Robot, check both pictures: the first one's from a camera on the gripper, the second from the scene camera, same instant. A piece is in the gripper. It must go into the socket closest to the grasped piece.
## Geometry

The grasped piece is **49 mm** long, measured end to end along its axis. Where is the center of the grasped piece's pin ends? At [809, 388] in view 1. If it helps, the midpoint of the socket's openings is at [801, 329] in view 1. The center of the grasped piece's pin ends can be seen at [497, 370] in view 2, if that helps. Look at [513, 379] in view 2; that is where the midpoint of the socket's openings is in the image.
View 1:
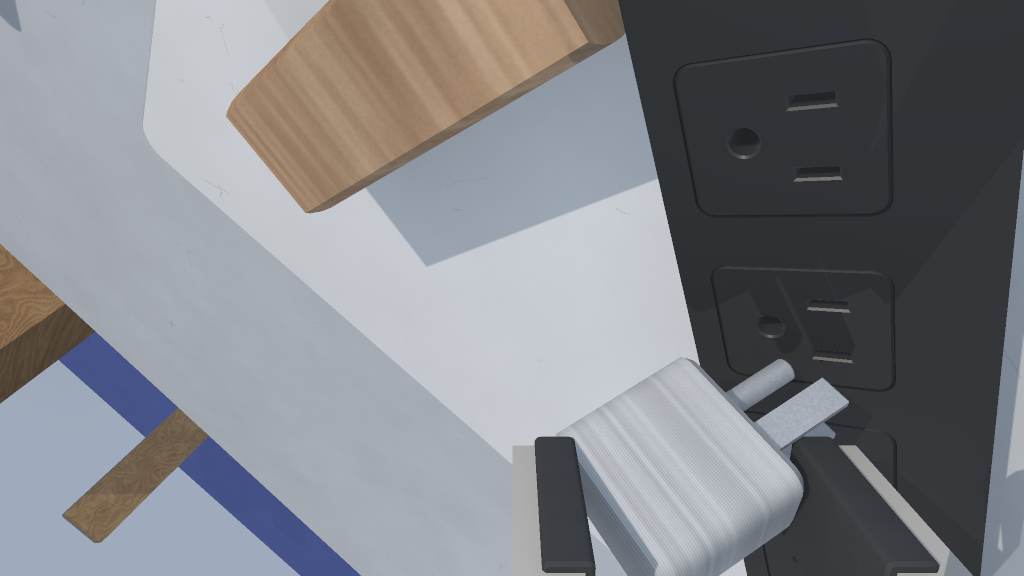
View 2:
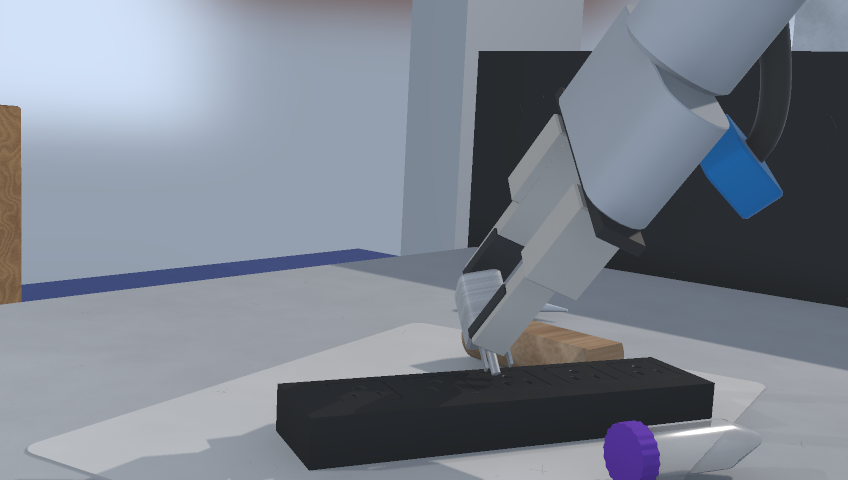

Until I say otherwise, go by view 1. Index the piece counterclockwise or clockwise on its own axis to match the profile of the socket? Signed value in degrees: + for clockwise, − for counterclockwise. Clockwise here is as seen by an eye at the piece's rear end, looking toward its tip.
-18.0
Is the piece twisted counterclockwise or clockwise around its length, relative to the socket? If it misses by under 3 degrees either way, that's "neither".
Clockwise
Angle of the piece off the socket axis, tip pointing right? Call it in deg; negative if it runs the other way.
33.5
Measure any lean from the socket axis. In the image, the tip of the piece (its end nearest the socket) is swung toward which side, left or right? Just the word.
right
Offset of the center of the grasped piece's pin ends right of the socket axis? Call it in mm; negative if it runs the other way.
4
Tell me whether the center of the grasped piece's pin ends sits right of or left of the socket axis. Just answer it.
Right
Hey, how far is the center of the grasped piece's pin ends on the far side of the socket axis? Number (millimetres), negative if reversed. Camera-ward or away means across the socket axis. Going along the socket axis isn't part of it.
9
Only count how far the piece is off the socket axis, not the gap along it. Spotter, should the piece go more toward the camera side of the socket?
Yes
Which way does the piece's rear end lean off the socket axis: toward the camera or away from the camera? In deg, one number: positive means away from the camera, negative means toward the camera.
10.6
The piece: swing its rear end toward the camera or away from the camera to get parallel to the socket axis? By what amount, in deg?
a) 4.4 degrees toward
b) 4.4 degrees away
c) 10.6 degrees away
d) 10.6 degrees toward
d
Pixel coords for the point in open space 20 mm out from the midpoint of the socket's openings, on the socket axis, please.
[778, 403]
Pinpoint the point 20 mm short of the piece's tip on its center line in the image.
[728, 442]
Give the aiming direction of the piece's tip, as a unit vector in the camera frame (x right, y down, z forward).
[0.86, -0.48, 0.19]
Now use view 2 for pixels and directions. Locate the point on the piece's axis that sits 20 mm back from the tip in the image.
[488, 333]
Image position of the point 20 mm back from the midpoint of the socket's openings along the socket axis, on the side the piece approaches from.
[515, 341]
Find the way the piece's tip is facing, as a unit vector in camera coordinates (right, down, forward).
[0.20, 0.89, -0.41]
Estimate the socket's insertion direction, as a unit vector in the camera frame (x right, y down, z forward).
[-0.05, 0.99, 0.13]
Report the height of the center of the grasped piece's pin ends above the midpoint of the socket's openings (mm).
6
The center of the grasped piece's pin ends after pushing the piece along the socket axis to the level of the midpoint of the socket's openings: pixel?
[497, 382]
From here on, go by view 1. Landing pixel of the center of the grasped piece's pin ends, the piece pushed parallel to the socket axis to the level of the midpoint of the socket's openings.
[814, 368]
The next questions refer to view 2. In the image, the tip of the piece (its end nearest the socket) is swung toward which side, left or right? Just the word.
right
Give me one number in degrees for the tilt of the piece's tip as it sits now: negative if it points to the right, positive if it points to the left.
-16.9°
